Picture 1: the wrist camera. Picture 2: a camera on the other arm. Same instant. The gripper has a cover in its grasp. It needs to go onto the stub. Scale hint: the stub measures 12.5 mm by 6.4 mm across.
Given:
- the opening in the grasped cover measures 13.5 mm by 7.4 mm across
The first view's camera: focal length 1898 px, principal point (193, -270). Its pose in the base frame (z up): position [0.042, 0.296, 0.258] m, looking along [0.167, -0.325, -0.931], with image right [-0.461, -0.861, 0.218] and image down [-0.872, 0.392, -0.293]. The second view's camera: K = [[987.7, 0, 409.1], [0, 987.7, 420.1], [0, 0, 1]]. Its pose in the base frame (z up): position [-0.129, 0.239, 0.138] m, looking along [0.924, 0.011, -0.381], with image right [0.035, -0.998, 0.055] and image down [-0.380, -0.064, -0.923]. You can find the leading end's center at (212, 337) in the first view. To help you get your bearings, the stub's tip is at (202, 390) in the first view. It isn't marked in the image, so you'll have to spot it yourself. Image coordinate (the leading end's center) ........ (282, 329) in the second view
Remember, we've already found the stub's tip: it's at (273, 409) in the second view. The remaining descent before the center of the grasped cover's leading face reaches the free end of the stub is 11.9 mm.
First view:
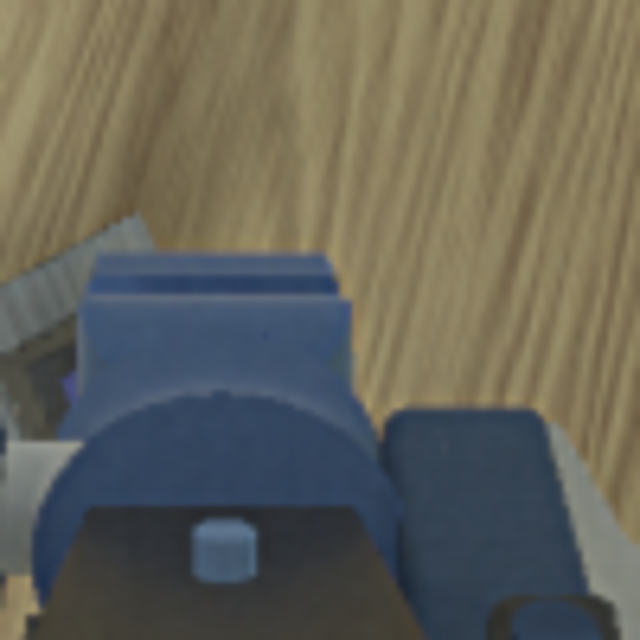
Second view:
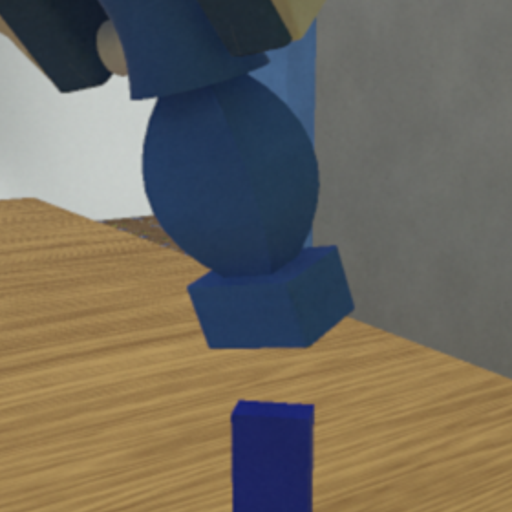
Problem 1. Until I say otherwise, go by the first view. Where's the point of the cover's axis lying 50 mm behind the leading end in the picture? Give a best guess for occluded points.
(220, 529)
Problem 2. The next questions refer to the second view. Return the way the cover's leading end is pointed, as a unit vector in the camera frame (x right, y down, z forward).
[0.24, 0.86, 0.44]
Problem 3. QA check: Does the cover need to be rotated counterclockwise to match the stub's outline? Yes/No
Yes
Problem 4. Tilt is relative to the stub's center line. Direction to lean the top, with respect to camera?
Away from the camera.
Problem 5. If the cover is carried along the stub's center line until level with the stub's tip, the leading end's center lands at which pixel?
(281, 398)
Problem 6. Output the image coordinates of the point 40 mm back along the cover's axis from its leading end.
(198, 76)
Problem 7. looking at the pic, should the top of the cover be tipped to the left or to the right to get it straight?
right
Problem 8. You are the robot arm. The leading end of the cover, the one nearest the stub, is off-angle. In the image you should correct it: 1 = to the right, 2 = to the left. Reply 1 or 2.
2
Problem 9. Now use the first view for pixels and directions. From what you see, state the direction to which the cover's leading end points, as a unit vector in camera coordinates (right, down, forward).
[0.00, 0.09, 1.00]
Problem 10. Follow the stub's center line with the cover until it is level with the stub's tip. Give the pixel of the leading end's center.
(182, 336)
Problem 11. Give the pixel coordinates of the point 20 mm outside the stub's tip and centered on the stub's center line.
(256, 397)
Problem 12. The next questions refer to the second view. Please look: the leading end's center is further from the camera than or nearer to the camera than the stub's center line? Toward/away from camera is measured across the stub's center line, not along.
Further
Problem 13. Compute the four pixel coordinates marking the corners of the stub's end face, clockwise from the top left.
(238, 399), (314, 404), (309, 419), (230, 414)
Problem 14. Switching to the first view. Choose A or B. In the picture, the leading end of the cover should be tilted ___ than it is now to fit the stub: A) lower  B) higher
A
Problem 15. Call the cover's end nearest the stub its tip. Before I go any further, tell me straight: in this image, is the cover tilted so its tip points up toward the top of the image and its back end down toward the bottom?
Yes
